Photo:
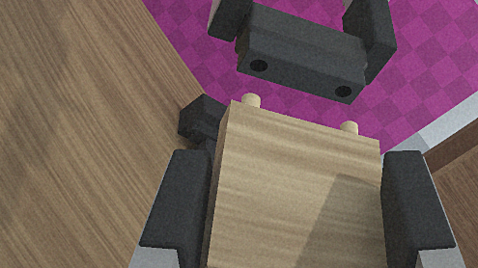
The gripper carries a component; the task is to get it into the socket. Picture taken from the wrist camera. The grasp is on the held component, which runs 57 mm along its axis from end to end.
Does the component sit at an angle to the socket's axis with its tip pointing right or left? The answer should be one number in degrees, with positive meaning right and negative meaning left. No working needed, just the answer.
1
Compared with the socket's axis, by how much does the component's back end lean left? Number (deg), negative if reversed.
1
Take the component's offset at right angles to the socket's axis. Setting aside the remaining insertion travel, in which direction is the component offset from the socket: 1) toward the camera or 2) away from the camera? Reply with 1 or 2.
1
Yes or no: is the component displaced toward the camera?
Yes
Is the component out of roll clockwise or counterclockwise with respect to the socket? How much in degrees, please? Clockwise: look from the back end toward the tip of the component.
2° counterclockwise
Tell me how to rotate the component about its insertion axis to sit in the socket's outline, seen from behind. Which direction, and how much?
Clockwise, 2 degrees
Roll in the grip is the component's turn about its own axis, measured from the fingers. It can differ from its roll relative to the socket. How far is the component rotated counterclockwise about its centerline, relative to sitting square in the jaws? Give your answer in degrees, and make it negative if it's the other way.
-22
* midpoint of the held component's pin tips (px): [301, 112]
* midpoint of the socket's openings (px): [302, 79]
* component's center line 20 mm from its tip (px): [299, 167]
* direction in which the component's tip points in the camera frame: [0.04, -0.62, 0.78]
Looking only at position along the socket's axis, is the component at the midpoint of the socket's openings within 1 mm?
no
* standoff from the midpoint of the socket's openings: 22 mm
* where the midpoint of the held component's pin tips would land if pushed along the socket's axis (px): [301, 60]
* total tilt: 2°
